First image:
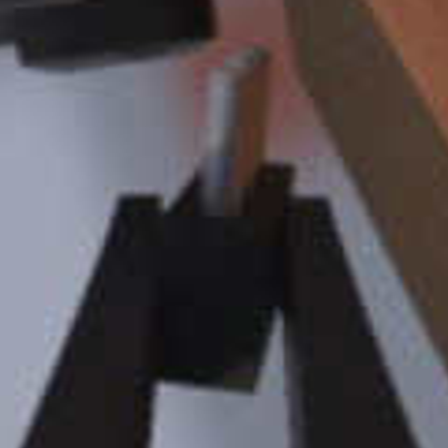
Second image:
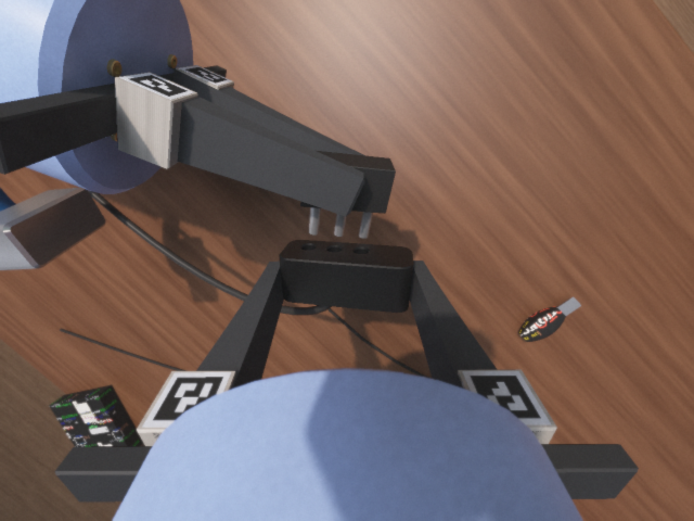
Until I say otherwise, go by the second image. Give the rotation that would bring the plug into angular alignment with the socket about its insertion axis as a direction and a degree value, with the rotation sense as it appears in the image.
clockwise 13 deg
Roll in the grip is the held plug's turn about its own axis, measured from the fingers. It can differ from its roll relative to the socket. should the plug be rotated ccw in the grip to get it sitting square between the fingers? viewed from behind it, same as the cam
no
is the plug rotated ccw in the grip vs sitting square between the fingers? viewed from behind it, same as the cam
yes
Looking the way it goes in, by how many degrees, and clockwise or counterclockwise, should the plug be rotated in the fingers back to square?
It should be rotated 8° clockwise back to square.
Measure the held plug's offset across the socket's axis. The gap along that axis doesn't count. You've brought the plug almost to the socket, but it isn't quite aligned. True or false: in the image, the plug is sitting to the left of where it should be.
False
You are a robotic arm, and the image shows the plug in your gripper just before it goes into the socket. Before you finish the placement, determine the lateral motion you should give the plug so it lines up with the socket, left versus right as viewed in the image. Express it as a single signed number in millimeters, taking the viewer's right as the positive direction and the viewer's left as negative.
-2.1 mm
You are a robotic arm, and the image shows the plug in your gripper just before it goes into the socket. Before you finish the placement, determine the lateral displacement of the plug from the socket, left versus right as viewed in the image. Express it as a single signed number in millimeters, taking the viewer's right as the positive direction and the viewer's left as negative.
+2.1 mm
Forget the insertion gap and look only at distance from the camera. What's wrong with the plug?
Too far from the camera.
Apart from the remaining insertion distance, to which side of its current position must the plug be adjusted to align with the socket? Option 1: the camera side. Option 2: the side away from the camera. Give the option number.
1
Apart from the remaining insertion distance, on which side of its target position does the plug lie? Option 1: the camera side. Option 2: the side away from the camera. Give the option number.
2
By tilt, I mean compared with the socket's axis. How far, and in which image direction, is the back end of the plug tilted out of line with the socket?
7° to the right
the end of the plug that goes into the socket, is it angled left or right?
left
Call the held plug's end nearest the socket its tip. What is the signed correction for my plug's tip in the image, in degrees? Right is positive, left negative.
7°
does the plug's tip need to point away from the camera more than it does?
no
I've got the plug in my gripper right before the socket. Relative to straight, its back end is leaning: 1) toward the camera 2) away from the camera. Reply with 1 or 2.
1
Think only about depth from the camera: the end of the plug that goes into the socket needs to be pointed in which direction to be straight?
Toward the camera
